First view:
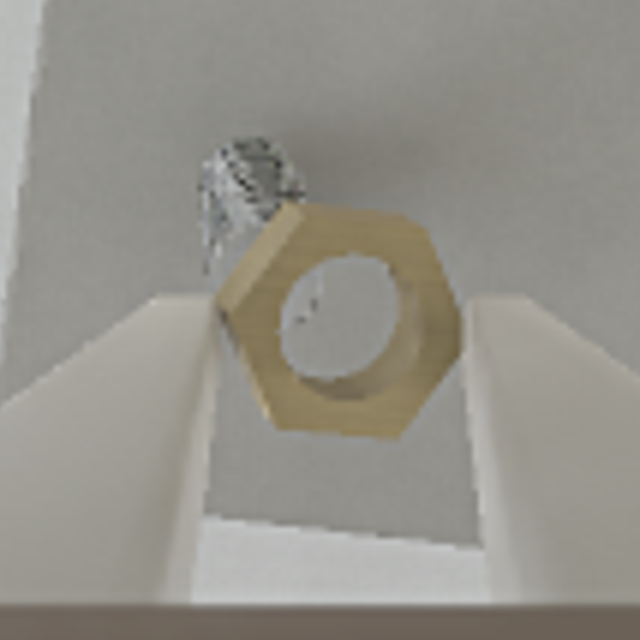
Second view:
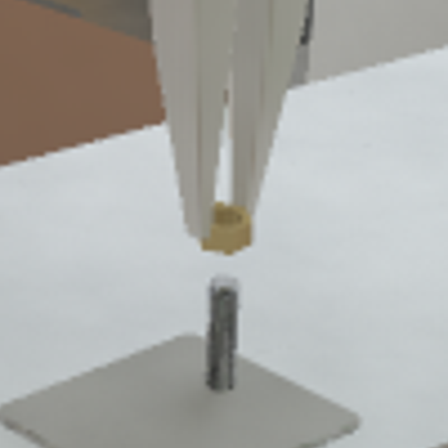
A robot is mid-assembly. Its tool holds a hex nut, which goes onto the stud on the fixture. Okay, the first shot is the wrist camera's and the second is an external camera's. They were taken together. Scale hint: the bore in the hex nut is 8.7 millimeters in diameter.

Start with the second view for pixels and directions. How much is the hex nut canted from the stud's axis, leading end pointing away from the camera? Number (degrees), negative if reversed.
9
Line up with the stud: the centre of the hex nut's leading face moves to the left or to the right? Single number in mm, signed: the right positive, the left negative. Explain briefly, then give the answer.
Leading end at (223, 240), stud at (224, 281)
Gap along the axis ≈ 12.6 mm
Pushed straight on, it lands at (220, 286)
Its miss has a component of 3.6 px to the left
Scale that way ≈ 4.01 px/mm
Offset = 3.6 / 4.01 = 0.9 mm
So: 0.9
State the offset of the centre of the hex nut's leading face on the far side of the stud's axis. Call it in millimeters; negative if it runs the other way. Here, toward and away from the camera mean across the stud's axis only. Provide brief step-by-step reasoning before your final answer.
The second view: leading end at (223, 240), stud at (224, 281)
The first view: leading end at (329, 308), stud at (267, 277)
Let g be the gap along the axis, d the offset away from the second view's camera, and s the offset to the right in the second view
s ≈ -0.9 mm
In the second view it looks 10.1 mm out along the axis: 0.91 g + 0.42 d = 10.1
In the first view it looks 3.4 mm across the axis (right is positive): -0.92 d - 0.4 s = 3.4
Solving: g = 12.6 mm, d = -3.3 mm
So: -3.3
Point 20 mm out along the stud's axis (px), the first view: (283, 360)
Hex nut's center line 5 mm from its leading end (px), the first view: (345, 323)
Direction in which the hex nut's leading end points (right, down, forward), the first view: [-0.20, -0.07, 0.98]
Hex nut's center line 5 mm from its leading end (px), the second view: (223, 223)
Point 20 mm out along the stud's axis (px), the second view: (228, 207)
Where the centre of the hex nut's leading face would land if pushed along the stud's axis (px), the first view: (315, 260)
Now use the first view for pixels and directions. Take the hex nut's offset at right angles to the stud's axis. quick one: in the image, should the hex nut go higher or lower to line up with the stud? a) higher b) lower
b
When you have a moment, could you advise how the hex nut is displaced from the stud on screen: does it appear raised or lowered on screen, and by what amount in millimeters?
Raised, 1.1 mm
